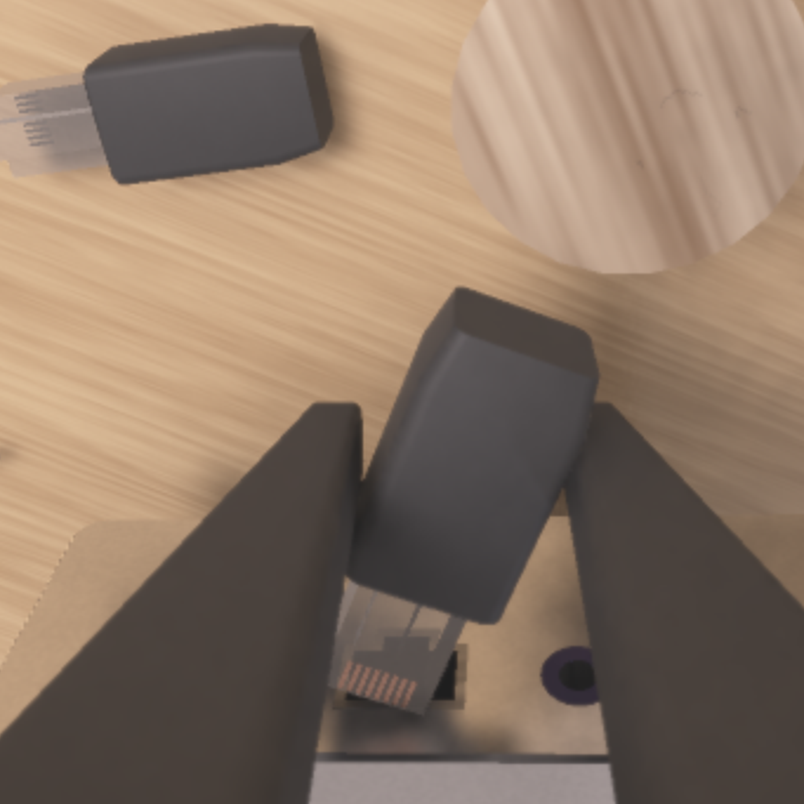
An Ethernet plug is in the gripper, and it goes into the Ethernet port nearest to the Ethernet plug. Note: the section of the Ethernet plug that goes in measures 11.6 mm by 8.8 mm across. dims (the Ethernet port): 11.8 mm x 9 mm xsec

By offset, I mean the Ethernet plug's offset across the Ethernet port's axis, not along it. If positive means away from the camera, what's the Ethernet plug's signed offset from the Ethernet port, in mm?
-2.3 mm

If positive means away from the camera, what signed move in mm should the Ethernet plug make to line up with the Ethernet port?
+2.3 mm

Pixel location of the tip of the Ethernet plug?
x=372, y=677

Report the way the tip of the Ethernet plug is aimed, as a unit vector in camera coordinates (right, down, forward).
[-0.36, 0.89, 0.29]

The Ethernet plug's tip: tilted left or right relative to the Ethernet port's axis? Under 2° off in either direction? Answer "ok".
Left

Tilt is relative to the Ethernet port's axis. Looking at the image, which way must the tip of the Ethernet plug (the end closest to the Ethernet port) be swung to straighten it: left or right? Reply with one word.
right

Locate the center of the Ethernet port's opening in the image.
x=402, y=675

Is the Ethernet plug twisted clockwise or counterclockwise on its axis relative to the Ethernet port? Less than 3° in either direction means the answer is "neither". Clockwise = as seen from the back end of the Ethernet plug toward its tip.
neither

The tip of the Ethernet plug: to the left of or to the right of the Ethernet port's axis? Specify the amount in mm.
3.3 mm left

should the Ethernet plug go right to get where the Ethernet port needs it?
yes

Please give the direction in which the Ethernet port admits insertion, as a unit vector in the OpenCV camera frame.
[0.05, 0.92, 0.38]

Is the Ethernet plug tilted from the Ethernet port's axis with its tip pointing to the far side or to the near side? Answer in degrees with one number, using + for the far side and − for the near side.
-1

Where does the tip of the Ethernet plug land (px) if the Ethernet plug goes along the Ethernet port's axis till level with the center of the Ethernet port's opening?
x=374, y=696
